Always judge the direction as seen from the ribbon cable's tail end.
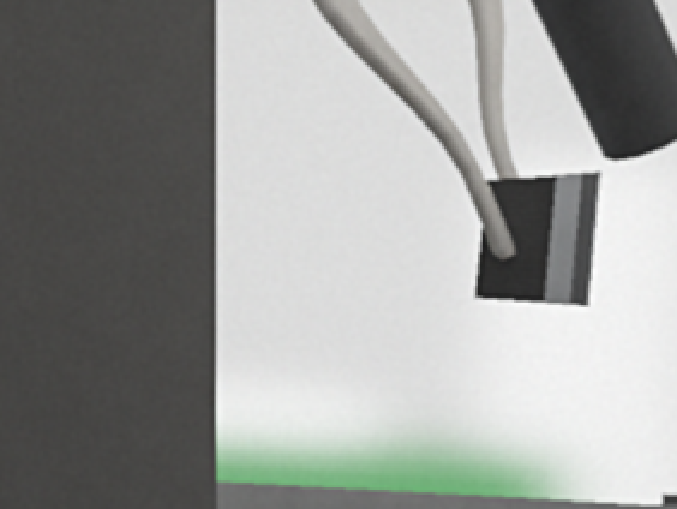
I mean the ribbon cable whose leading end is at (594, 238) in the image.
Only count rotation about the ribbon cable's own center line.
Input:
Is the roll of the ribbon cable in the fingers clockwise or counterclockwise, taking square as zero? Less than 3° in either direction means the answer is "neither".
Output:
counterclockwise
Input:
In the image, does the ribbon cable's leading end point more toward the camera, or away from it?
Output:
toward
